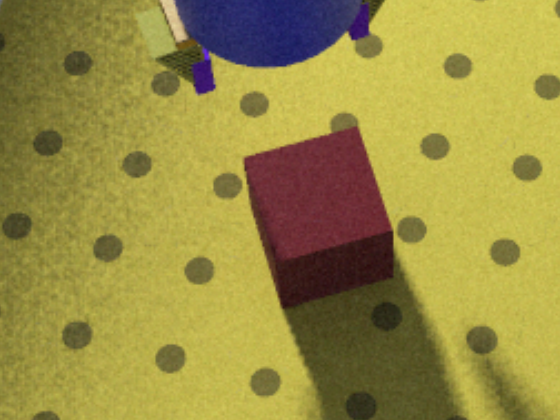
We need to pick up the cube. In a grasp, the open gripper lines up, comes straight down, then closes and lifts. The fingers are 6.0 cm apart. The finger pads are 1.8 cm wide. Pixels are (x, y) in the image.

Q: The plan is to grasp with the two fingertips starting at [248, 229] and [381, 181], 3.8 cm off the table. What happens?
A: It's held firmly, and lifts cleanly.
